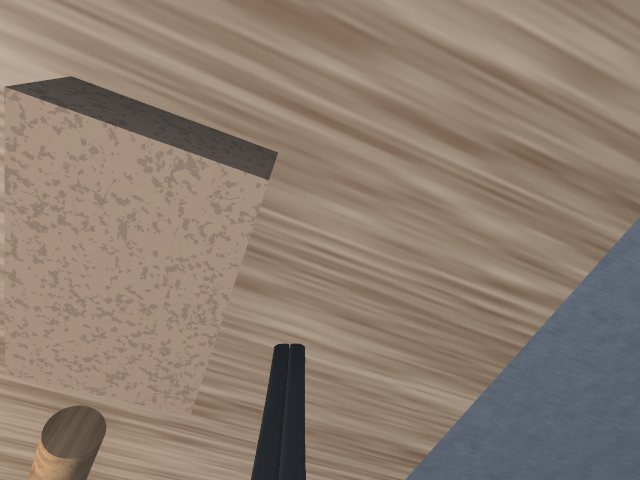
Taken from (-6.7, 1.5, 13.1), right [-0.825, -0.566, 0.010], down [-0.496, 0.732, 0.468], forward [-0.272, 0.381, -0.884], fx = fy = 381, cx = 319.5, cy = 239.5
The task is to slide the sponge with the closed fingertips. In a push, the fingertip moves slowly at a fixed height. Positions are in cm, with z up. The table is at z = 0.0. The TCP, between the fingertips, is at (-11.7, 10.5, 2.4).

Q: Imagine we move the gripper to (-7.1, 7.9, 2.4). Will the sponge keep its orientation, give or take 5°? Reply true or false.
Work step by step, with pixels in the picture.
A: The push goes from (290, 350) to (211, 238).
In the picture, it goes mostly up.
The center of mass is at (137, 266). Projected to the push's height, it's at (125, 281).
The push's line passes right of the center of mass.
Pushing up, right of the center of mass, turns it counterclockwise.
Answer: false

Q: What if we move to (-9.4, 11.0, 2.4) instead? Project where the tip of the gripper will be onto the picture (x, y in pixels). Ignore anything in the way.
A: (228, 331)

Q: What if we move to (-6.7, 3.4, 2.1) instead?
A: (276, 102)
